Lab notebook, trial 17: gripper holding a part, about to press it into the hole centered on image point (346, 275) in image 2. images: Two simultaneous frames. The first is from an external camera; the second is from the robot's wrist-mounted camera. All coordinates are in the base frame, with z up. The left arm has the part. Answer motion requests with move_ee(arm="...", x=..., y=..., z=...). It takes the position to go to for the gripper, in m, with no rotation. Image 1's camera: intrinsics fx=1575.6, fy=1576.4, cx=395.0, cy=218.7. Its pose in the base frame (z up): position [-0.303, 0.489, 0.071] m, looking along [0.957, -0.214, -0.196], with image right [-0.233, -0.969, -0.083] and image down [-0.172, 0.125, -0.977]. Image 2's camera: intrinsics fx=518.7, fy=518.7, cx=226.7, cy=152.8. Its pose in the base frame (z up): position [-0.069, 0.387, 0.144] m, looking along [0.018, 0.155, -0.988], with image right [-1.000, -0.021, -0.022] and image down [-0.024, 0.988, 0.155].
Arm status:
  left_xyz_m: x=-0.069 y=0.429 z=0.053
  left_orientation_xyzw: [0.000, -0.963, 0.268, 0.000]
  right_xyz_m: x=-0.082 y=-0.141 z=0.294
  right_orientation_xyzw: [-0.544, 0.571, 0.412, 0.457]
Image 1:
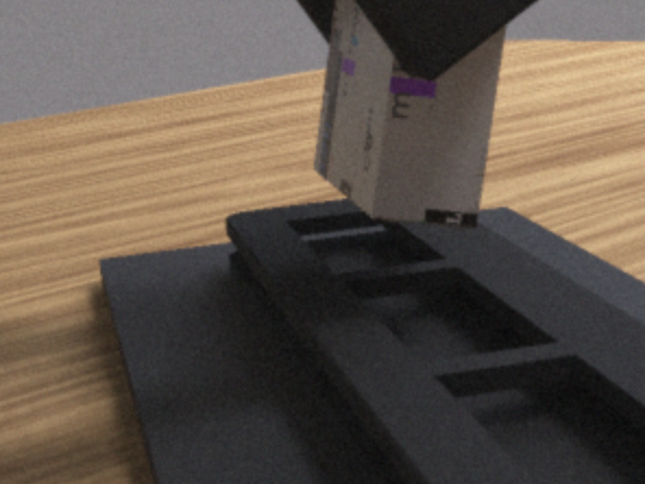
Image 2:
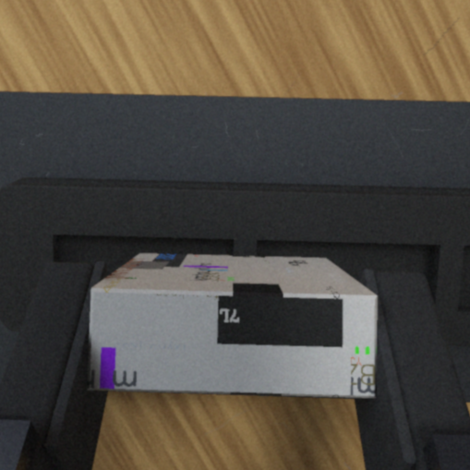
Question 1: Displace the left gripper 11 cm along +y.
move_ee(arm="left", x=-0.069, y=0.539, z=0.053)
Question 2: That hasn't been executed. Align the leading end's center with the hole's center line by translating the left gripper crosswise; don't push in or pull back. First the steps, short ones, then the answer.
Now at x=-0.069 y=0.429 z=0.053
Move by x=-0.029 y=0.000 z=0.000
x: -0.069 - 0.029 = -0.098
y: 0.429 + 0.000 = 0.429
z: 0.053 + 0.000 = 0.053
=> move_ee(arm="left", x=-0.098, y=0.429, z=0.053)
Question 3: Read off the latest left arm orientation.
[0.000, -0.963, 0.268, 0.000]
